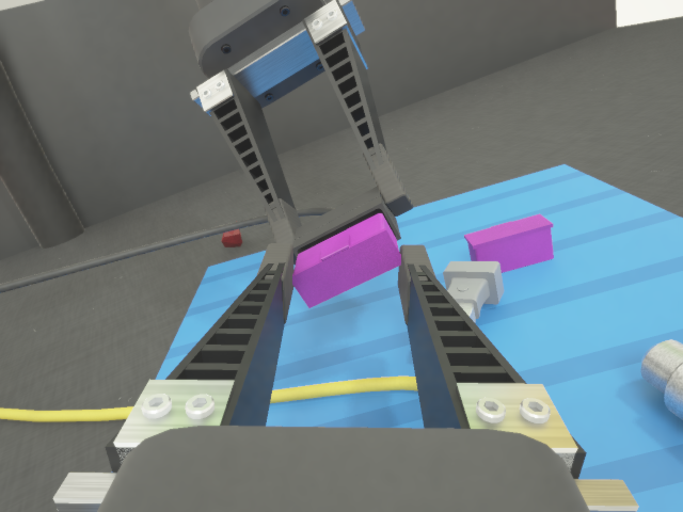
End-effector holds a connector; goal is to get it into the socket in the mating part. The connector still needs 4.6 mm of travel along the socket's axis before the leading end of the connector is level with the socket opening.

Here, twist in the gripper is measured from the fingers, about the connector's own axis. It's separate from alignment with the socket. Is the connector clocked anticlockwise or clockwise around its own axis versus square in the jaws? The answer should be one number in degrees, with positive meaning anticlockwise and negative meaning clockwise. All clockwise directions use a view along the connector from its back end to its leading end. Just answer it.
+29
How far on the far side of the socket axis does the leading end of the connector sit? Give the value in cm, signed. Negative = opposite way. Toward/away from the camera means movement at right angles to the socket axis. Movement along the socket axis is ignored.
-0.02
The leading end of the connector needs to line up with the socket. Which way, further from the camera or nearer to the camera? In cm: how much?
Further, 0.02 cm
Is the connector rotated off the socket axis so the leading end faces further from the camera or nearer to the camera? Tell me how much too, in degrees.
0 deg
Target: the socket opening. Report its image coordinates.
(346, 244)
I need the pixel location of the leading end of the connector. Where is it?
(346, 248)
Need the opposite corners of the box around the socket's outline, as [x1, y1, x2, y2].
[295, 207, 397, 278]
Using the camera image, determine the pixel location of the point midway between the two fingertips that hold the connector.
(346, 265)
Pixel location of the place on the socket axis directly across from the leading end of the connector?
(346, 248)
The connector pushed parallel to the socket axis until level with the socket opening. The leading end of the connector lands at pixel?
(346, 243)
